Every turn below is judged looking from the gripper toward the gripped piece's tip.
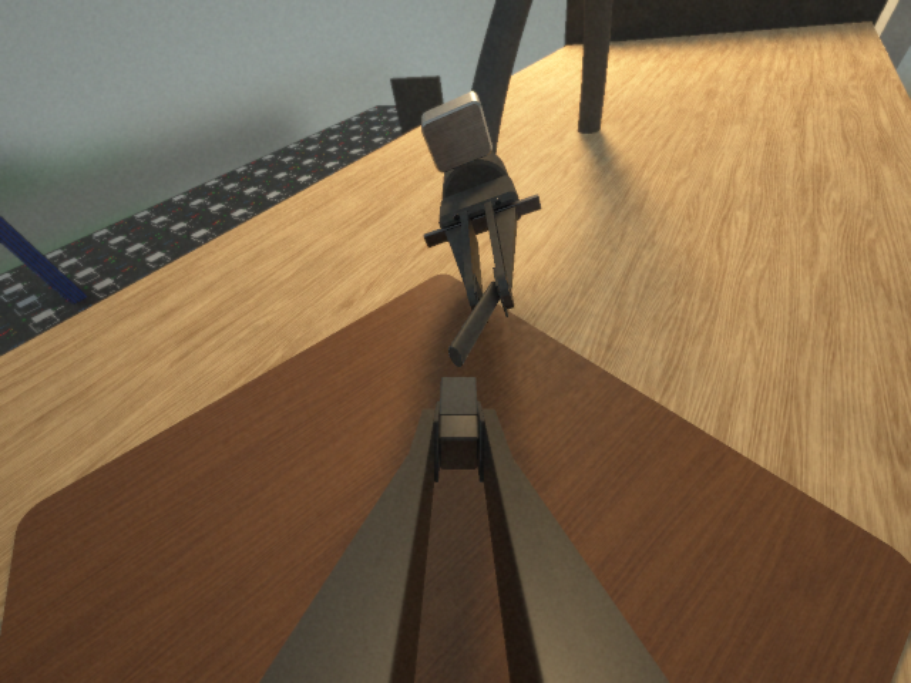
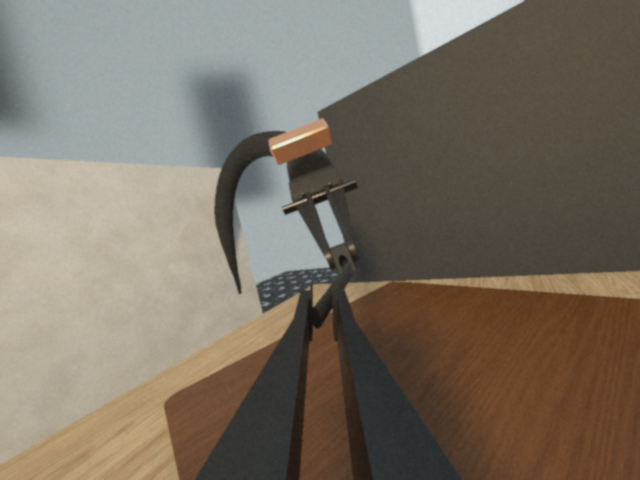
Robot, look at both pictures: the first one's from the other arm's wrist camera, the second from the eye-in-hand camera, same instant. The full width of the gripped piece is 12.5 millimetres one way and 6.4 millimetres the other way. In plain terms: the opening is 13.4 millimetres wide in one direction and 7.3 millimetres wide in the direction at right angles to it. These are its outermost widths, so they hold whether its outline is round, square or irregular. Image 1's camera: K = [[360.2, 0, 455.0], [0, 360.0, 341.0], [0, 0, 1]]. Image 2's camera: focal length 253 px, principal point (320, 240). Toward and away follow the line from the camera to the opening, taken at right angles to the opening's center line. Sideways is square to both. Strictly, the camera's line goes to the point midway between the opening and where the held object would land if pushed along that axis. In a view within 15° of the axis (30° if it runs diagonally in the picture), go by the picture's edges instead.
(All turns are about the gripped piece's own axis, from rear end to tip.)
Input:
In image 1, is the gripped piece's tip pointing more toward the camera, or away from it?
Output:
toward
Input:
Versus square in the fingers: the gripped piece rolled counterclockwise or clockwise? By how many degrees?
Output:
counterclockwise, 1°
